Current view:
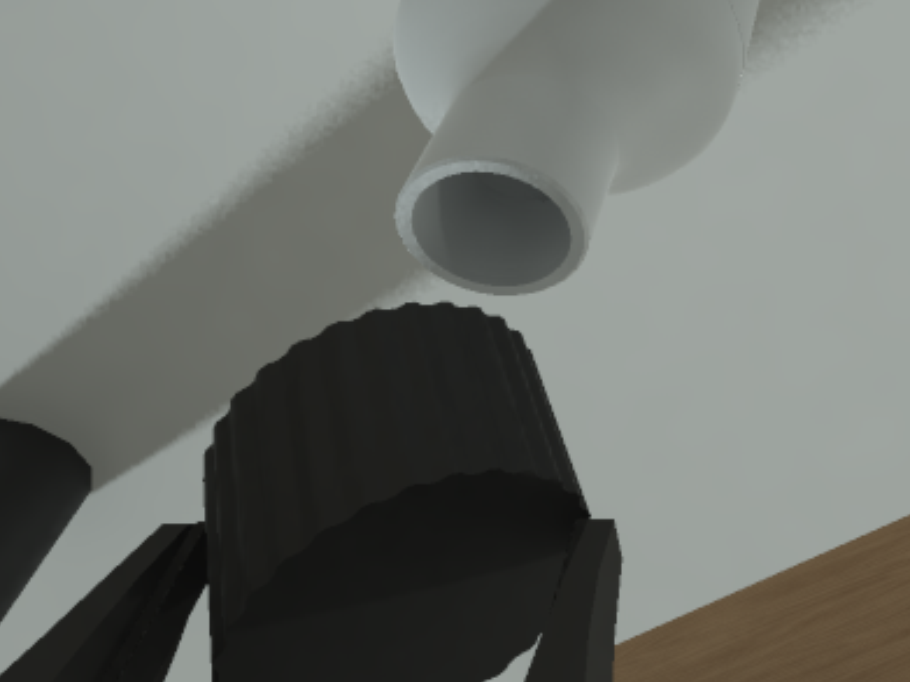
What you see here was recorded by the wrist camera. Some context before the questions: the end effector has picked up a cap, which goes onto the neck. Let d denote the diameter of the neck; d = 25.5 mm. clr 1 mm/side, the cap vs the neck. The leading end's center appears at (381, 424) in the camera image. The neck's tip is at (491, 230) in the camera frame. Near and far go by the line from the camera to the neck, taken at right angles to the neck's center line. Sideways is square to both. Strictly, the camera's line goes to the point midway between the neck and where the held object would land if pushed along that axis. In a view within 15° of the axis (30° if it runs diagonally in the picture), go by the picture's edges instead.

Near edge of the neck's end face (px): (520, 169)
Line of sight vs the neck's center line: 48°
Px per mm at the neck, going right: 7.7
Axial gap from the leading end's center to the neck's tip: 30.4 mm
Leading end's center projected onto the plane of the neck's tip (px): (478, 219)
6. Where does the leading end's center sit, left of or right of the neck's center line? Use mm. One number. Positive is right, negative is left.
-2.1
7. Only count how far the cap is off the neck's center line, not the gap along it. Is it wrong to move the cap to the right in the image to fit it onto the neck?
No
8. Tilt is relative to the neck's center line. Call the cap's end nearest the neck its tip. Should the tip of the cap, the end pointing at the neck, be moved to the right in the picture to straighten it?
Yes
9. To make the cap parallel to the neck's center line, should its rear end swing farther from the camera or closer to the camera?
Farther
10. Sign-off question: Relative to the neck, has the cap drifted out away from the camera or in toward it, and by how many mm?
In toward the camera, 1.1 mm
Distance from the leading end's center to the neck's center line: 2.4 mm
